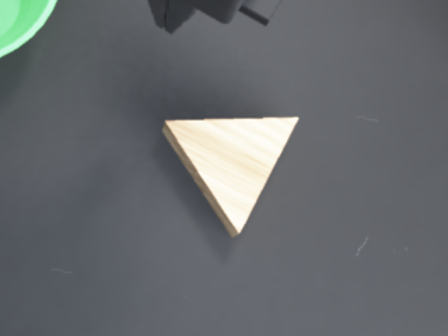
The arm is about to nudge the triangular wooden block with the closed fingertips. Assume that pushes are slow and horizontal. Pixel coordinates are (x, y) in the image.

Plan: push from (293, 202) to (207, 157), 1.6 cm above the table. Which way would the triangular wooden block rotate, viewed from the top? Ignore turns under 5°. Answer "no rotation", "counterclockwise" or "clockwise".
clockwise
